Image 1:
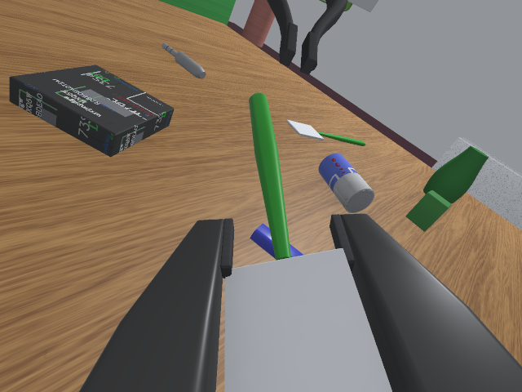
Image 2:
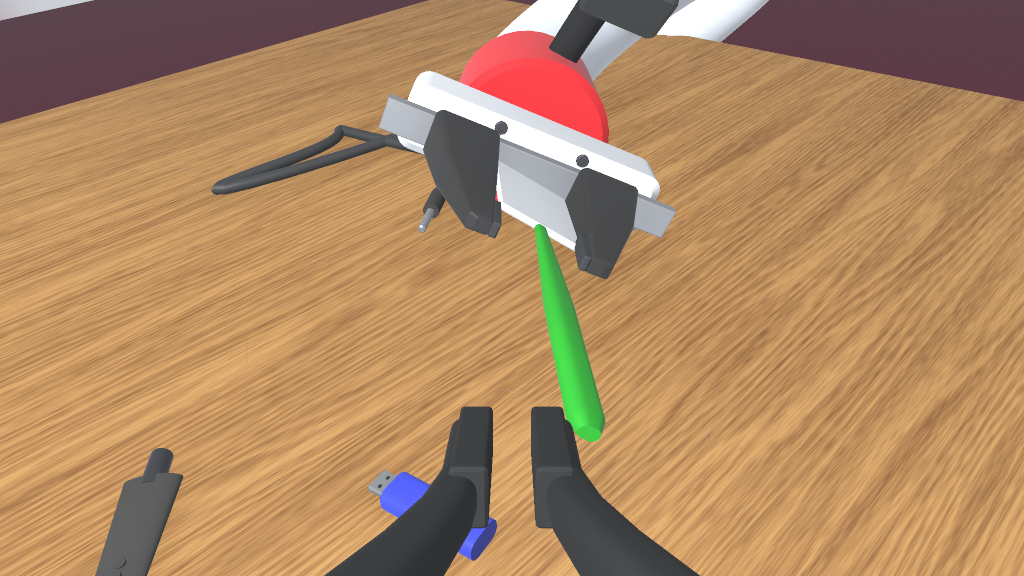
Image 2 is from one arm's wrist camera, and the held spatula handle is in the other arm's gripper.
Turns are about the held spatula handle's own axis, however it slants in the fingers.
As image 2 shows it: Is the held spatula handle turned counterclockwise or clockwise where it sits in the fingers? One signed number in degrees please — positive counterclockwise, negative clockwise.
-10
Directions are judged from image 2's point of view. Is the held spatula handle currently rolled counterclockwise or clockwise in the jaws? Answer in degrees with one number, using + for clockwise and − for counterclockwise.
+10
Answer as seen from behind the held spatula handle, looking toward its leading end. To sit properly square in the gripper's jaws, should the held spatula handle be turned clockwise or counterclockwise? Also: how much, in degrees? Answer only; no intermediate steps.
clockwise, 10°
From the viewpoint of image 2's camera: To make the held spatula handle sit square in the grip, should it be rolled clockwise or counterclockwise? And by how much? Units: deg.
counterclockwise, 10°
